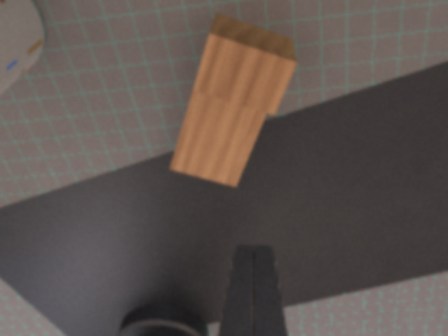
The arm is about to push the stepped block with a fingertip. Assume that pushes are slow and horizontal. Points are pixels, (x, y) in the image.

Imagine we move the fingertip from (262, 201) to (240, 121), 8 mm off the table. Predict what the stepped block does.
It slides, and turns clockwise by about 20° (seen from above).
